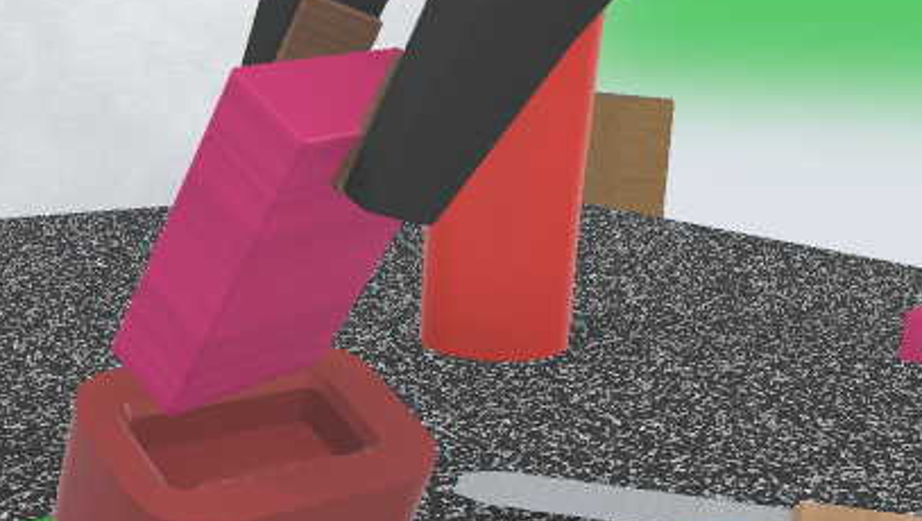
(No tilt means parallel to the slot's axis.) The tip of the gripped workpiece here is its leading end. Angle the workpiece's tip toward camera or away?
toward

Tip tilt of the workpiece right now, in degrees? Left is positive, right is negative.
+10°

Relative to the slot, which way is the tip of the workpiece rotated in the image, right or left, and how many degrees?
Left, 10 degrees

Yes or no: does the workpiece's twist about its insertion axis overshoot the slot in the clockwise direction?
No

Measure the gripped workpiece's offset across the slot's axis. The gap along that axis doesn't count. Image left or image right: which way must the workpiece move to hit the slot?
Image right

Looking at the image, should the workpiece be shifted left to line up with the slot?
No

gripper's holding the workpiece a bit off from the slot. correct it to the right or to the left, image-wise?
to the right

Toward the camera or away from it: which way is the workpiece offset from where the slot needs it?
Away

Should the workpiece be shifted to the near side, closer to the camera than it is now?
Yes

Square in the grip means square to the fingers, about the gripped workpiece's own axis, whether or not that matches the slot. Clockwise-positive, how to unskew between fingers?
+14°
